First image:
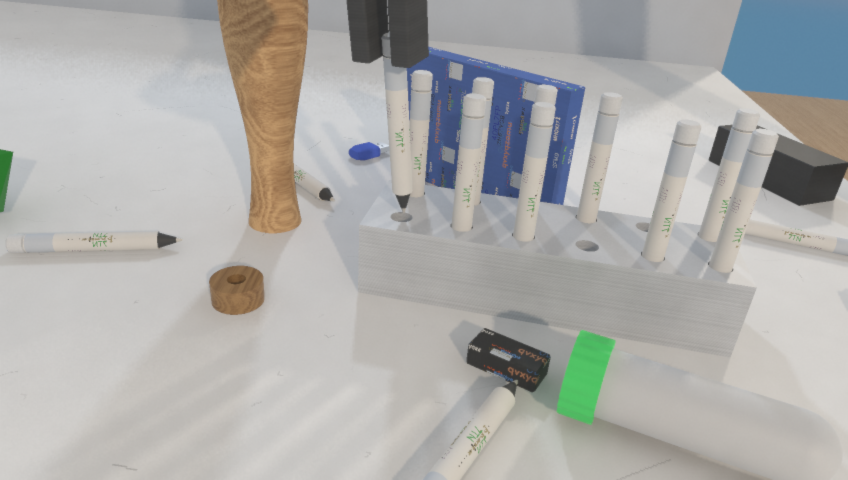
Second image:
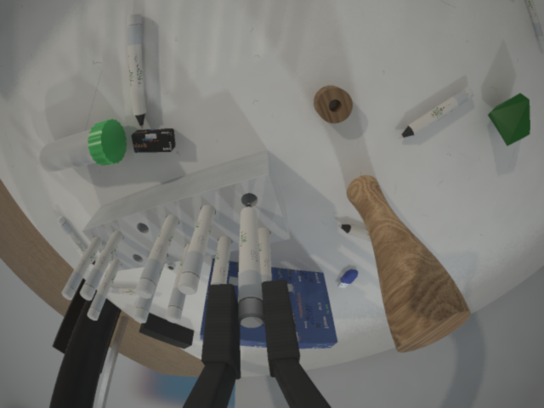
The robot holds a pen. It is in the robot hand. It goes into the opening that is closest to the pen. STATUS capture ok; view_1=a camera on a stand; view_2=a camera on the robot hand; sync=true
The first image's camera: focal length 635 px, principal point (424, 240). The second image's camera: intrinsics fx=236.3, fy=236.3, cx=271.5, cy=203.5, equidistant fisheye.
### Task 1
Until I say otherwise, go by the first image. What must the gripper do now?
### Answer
Tilt the pen's back end 6° to the right and 3° away from the viewer, pivoting on its leading end. Move the pen 1.1 mm to the left and 0.9 mm toward the viewer. Then push it straight in.
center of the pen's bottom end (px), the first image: (403, 212)
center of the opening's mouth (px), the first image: (401, 217)
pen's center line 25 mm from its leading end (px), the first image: (401, 169)
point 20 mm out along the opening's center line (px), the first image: (403, 181)
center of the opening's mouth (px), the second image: (249, 200)
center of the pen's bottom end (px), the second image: (248, 203)
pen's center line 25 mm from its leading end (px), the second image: (248, 224)
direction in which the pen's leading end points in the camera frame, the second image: [-0.09, -0.50, 0.86]
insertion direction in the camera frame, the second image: [-0.03, -0.59, 0.81]
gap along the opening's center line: 2.2 mm
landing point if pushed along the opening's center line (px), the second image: (248, 201)
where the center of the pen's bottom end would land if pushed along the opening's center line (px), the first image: (403, 216)
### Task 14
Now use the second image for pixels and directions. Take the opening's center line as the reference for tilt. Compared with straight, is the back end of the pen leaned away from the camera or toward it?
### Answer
Toward the camera
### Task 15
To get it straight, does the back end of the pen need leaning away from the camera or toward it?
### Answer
Away from the camera
